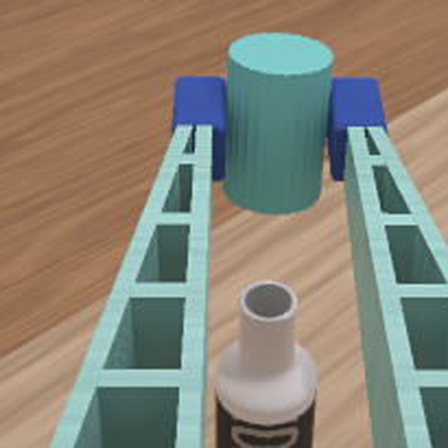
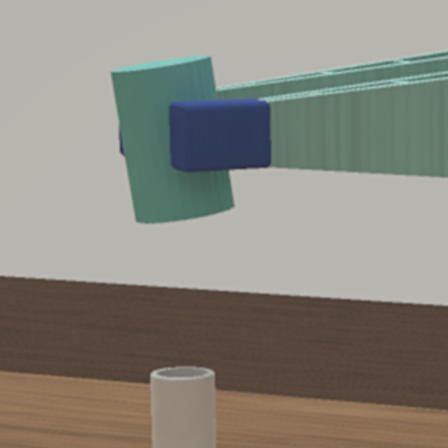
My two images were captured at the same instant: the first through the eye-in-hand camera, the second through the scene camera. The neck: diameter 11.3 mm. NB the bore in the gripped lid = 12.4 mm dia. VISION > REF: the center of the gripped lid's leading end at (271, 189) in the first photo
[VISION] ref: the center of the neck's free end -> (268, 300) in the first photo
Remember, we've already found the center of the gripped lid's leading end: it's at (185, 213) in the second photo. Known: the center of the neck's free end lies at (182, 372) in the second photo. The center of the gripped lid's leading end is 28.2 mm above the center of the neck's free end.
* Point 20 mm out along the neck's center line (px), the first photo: (271, 220)
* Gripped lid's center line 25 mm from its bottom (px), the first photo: (280, 59)
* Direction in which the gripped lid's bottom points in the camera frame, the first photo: [-0.05, 0.89, 0.45]
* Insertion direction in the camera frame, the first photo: [-0.01, 0.82, 0.57]
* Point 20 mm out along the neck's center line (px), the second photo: (179, 260)
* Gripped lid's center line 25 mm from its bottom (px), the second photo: (161, 70)
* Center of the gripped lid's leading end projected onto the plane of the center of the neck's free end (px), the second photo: (189, 372)
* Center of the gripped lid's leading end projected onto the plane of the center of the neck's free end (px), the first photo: (267, 304)
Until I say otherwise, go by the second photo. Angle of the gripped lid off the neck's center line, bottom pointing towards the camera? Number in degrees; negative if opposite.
-0.5
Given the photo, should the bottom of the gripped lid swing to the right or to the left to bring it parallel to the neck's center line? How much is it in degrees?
Left, 7.9°
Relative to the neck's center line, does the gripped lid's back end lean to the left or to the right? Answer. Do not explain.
Left
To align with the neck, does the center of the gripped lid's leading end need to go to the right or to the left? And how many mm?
Left, 1.1 mm
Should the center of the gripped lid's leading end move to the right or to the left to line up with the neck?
Left
